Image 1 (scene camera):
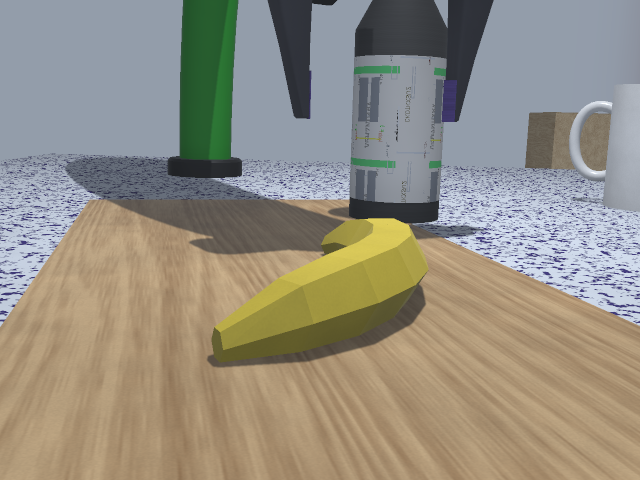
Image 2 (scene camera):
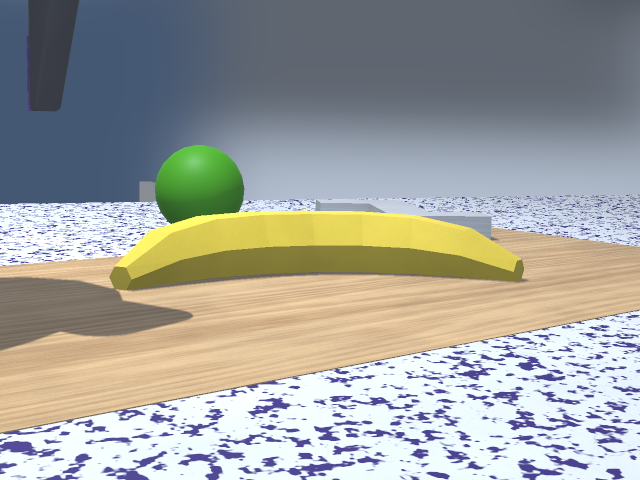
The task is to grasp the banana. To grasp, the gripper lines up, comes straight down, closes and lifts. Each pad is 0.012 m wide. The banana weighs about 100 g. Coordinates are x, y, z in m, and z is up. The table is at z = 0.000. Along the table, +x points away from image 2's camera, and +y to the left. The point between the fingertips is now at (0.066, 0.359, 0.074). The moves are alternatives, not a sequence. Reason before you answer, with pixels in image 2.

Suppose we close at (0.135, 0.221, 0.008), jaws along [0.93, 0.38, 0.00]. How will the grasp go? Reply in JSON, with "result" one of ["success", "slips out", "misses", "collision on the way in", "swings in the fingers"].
Open fingertips: (251, 238) and (329, 269)
Their height above the table: 0.008 m
Way in: clear.
The fingers overlap it by 0.020 m from their tips.
Width at the pads: 0.032 m
Once gripped, the pads press on it head-on.
Weight: about 100 g
Center of mass: (312, 246), 0.011 m horizontally from the middle of where it's gripped
The pads can hold that.
Answer: {"result": "success"}

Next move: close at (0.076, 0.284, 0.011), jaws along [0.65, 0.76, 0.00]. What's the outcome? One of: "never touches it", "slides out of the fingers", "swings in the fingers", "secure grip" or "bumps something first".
Open fingertips: (60, 247) and (224, 276)
Their height above the table: 0.011 m
Way in: clear.
The fingers overlap it by 0.007 m from their tips.
They meet a corner or a slope.
That's too steep for friction to hold.
Answer: slides out of the fingers

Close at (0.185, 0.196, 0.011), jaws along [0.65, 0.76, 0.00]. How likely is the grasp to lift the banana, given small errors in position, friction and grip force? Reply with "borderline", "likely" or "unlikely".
Open fingertips: (262, 225) and (418, 244)
Their height above the table: 0.011 m
Way in: a finger hits the banana at (419, 223).
Answer: unlikely

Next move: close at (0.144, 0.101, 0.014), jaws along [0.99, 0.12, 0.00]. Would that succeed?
Open fingertips: (493, 230) and (567, 259)
Their height above the table: 0.014 m
Way in: clear.
Between the pads: nothing. They close 0.013 m to the side of it.
Answer: No.

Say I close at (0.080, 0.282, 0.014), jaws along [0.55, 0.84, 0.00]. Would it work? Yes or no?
Open fingertips: (54, 242) and (241, 266)
Their height above the table: 0.014 m
Way in: clear.
The fingers overlap it by 0.007 m from their tips.
They meet a corner or a slope.
That's too steep for friction to hold.
Answer: No

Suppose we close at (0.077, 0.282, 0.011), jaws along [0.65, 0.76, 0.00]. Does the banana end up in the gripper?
Open fingertips: (66, 246) and (231, 274)
Their height above the table: 0.011 m
Way in: clear.
The fingers overlap it by 0.008 m from their tips.
They meet a corner or a slope.
That's too steep for friction to hold.
Answer: No
